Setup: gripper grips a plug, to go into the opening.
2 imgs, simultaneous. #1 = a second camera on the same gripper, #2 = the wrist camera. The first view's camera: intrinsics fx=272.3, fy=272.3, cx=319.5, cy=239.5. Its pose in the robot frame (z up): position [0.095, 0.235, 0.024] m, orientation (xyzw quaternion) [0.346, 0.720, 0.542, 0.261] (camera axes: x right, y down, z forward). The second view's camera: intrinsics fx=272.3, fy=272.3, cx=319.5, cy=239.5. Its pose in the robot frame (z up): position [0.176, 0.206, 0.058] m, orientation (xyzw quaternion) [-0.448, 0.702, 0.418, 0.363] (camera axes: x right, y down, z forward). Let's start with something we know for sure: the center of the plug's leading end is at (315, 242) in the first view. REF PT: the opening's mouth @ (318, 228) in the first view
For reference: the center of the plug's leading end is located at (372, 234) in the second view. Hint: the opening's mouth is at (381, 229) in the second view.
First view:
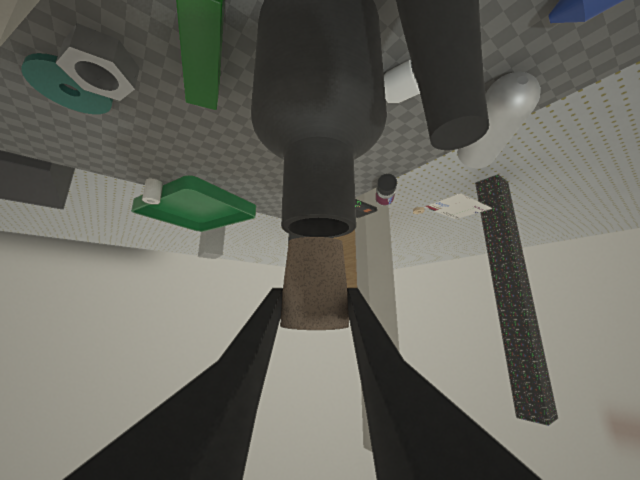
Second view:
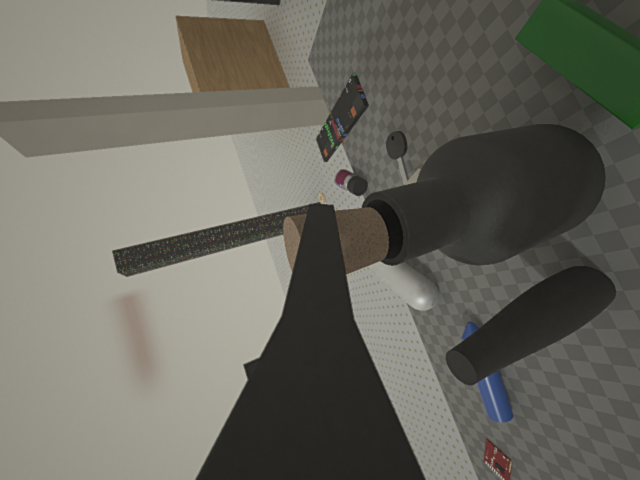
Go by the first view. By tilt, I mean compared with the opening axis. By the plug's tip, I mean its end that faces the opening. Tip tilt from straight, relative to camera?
5° toward the camera.
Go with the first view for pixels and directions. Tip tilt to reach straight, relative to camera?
5° away from the camera.
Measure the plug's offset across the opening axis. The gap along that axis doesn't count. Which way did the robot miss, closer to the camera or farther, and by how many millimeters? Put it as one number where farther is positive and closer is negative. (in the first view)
-2.6 mm
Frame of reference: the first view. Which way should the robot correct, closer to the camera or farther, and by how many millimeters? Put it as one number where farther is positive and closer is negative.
+2.6 mm
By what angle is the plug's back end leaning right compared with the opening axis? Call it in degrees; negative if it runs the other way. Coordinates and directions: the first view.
0
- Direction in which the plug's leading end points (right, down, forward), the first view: [0.01, -0.98, 0.20]
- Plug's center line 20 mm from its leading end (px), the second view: (330, 244)
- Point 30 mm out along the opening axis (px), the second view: (322, 247)
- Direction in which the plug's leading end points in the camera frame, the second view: [0.92, -0.21, 0.33]
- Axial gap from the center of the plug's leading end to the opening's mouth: 7.4 mm
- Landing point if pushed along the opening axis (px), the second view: (385, 230)
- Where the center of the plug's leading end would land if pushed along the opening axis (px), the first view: (315, 226)
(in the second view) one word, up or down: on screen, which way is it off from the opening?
down
